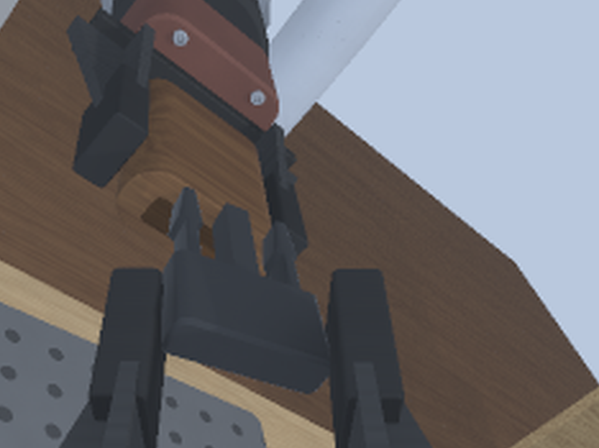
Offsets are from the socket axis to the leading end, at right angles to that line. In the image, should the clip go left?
Yes
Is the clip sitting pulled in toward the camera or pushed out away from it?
Pulled in toward the camera, 10 mm.
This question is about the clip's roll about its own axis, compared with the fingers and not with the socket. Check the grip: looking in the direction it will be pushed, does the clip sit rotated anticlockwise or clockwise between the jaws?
It sits rotated clockwise between the jaws.
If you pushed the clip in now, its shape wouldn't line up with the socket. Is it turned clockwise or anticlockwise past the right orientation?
It's turned anticlockwise past it.
